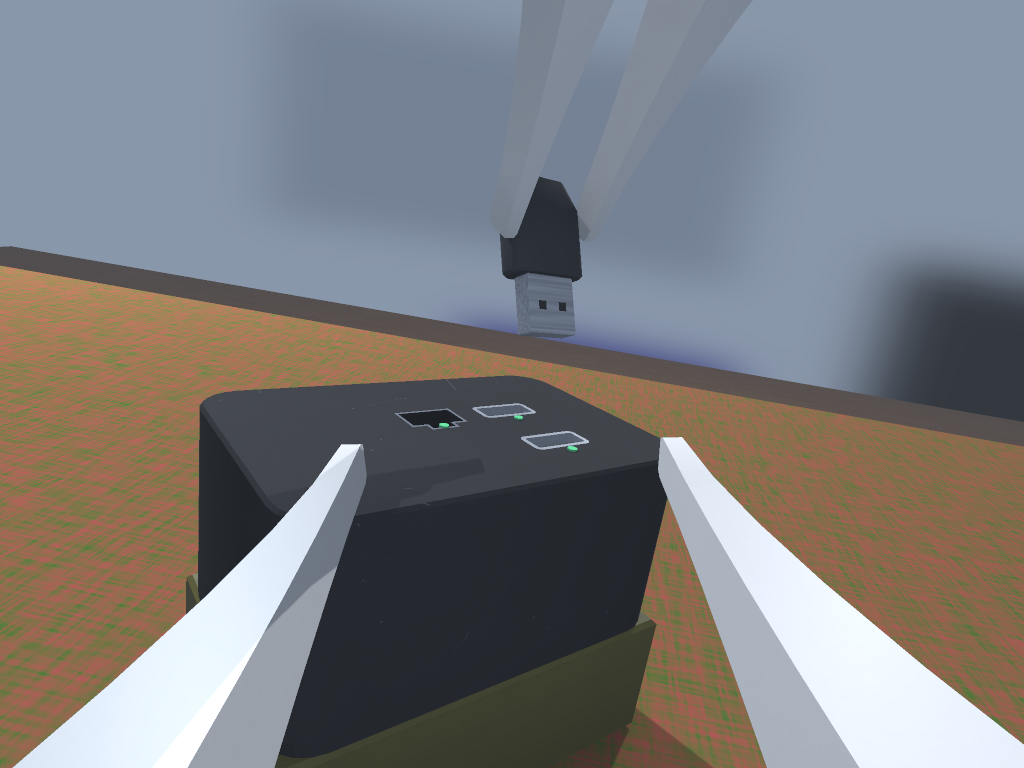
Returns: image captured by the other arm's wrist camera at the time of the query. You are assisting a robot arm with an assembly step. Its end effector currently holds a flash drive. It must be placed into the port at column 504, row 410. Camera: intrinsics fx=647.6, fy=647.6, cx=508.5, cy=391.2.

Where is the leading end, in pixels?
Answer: [547, 335]
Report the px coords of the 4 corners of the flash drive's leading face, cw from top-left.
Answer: [517, 335], [531, 332], [576, 335], [562, 338]
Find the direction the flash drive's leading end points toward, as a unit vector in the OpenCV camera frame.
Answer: [0.07, 0.99, -0.08]
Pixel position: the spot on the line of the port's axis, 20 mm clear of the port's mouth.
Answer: [517, 324]
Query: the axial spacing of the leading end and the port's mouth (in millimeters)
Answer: 20.4
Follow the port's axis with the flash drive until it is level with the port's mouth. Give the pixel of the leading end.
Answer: [531, 428]
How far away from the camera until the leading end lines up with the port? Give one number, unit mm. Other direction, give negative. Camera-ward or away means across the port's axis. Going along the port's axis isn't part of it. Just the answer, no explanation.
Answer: +8.9
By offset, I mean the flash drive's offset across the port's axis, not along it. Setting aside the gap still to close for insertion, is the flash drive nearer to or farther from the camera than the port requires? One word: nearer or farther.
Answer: nearer
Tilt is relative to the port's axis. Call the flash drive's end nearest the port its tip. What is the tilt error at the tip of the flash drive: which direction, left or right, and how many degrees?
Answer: Right, 13°
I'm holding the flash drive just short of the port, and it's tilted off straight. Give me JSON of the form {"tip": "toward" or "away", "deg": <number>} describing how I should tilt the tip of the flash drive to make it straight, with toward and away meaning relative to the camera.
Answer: {"tip": "away", "deg": 21}
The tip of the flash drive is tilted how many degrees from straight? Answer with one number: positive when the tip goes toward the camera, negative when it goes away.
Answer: +21°
